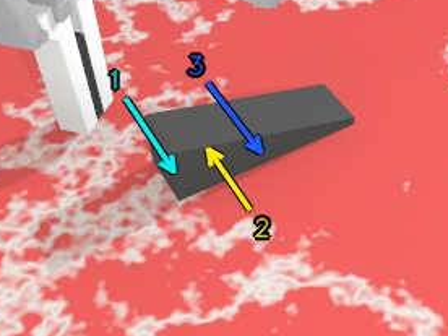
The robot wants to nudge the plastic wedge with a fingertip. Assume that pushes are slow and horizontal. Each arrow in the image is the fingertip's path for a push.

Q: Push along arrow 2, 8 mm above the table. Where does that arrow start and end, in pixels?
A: From (249, 208) to (208, 149)

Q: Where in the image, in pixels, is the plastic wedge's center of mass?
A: (230, 136)

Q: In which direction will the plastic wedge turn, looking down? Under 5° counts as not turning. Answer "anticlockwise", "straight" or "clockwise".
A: clockwise
